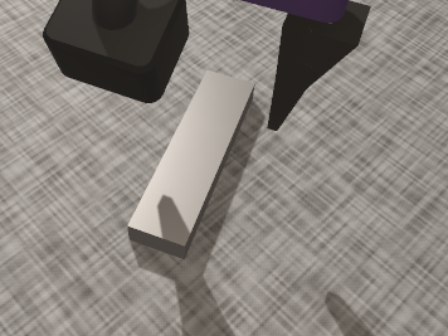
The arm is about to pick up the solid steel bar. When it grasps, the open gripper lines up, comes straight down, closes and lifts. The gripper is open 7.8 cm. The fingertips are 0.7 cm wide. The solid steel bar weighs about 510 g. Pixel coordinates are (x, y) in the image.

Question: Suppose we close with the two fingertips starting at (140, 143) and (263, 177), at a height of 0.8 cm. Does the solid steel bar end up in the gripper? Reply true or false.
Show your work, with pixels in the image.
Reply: Way in: clear.
The fingers overlap it by 0.8 cm from their tips.
Width at the pads: 3.3 cm
Once gripped, the pads press on it head-on.
Weight: about 510 g
Center of mass: (196, 155), 0.2 cm horizontally from the middle of where it's gripped
The pads can hold that.
Answer: true
